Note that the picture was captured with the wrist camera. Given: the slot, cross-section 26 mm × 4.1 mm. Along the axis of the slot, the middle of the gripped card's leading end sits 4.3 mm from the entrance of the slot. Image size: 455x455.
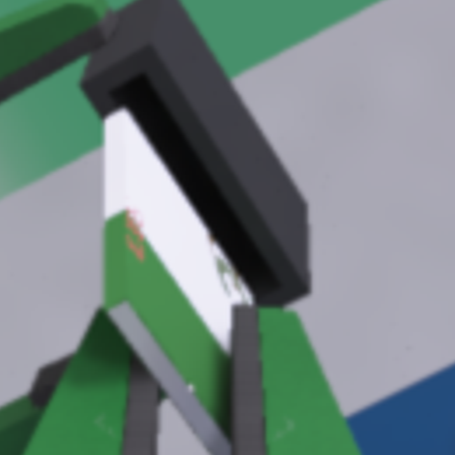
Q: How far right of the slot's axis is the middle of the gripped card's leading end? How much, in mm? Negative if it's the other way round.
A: -1.4
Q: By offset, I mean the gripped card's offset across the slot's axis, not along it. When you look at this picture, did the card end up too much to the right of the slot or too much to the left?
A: left
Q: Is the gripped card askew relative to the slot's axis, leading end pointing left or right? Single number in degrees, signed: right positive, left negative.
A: -6
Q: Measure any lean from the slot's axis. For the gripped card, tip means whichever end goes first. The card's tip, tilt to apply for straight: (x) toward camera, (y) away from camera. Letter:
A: y
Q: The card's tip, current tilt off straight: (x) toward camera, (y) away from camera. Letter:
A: x
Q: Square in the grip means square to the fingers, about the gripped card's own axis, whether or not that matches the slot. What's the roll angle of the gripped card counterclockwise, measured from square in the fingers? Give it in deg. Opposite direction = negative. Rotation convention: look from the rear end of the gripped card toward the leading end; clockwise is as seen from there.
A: 31
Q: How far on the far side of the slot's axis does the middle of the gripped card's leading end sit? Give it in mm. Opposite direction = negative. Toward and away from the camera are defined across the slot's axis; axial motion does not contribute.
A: 0.4
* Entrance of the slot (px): [197, 191]
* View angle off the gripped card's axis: 30°
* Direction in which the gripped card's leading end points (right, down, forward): [-0.04, -0.51, 0.86]
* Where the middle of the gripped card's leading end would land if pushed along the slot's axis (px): [182, 193]
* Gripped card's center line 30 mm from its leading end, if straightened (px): [158, 353]
